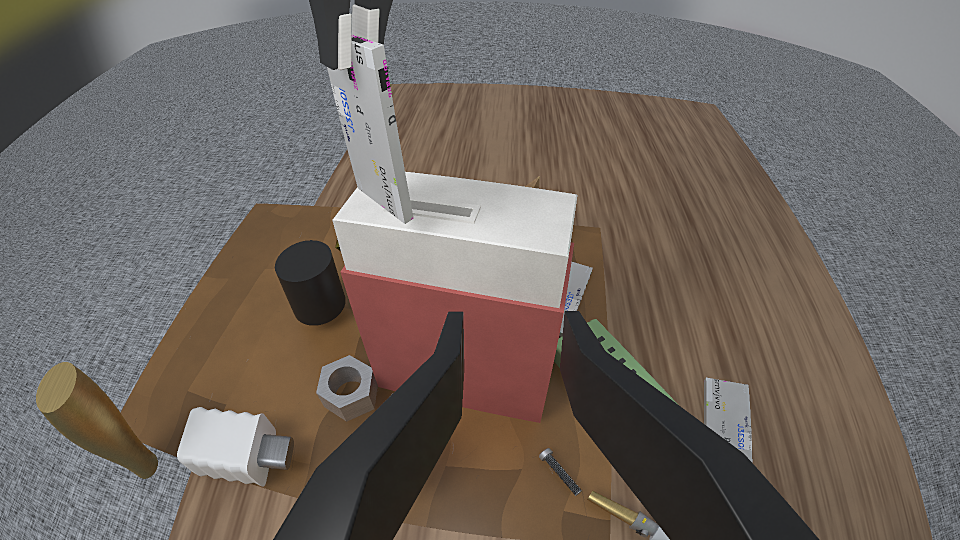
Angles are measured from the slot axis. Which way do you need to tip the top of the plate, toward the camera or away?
away
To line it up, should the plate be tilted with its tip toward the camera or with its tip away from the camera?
Tilt it 5° with its tip toward the camera.
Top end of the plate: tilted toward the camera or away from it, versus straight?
Toward
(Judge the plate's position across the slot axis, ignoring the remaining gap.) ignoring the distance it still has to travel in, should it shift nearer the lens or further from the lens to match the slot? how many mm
further from the lens, 3.8 mm
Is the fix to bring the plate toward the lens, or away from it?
Away from the lens, 3.8 mm.
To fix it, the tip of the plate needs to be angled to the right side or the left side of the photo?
It needs to be angled to the left side.
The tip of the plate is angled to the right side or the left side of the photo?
It is angled to the right side.
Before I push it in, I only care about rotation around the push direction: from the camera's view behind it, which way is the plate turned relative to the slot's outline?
Clockwise
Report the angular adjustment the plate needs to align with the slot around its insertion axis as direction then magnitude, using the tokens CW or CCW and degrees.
CCW 31
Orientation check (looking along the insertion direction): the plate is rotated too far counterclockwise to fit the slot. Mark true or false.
False
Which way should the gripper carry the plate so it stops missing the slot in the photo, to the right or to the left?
It should carry it to the right.
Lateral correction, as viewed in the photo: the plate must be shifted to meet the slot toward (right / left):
Right
